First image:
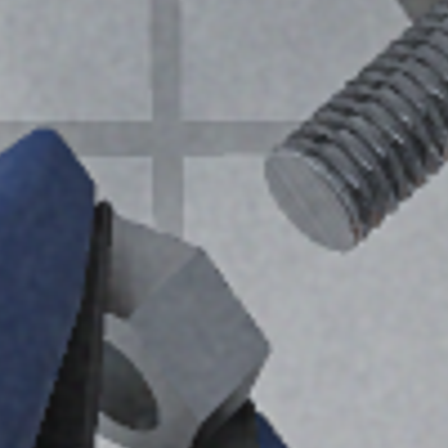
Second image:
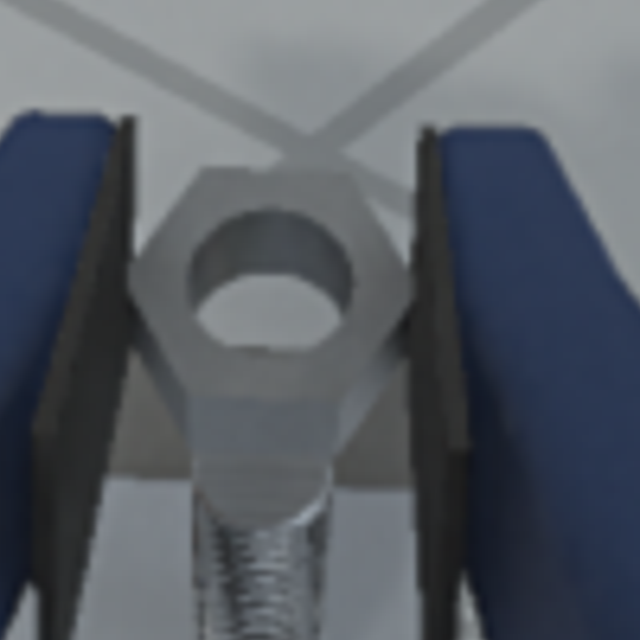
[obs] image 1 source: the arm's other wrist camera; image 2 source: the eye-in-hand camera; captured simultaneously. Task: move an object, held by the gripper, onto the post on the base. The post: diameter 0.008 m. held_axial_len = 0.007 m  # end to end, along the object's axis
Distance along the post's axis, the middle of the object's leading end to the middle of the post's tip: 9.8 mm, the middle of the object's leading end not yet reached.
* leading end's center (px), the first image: [179, 306]
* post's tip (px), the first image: [308, 204]
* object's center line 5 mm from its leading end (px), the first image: [125, 359]
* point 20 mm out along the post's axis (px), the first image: [69, 420]
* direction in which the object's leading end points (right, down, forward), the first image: [0.67, -0.67, 0.32]
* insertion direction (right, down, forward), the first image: [0.73, -0.66, 0.19]
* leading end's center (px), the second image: [268, 343]
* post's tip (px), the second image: [261, 469]
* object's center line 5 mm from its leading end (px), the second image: [269, 298]
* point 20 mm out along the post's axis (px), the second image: [267, 249]
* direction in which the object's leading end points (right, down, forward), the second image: [0.04, 0.41, 0.91]
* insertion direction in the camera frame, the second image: [0.04, 0.54, 0.84]
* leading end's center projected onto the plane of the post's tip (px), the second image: [266, 444]
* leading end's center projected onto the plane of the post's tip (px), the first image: [293, 203]
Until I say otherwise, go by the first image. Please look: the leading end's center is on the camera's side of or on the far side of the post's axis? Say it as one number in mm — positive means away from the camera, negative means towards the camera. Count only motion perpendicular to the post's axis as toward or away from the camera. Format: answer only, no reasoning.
1.5
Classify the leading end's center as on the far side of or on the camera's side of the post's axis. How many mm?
far side, 1.5 mm
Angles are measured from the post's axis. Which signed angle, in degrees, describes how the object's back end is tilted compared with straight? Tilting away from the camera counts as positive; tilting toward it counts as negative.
-8°
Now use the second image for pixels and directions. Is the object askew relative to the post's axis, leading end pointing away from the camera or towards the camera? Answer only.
away
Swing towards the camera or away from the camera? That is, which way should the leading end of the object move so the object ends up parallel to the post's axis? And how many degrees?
towards, 8 degrees
